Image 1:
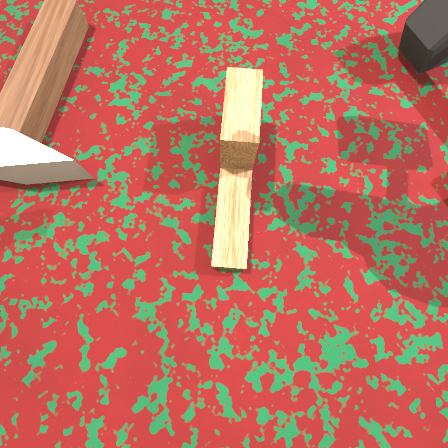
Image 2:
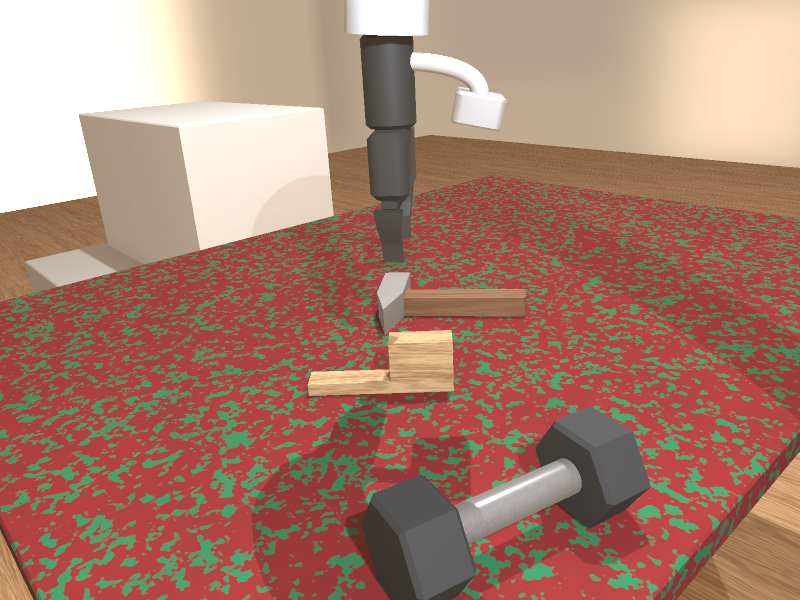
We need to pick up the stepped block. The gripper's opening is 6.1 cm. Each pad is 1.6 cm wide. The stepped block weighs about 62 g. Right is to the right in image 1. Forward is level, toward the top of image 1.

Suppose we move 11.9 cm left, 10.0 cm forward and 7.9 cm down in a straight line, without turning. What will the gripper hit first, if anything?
Nothing
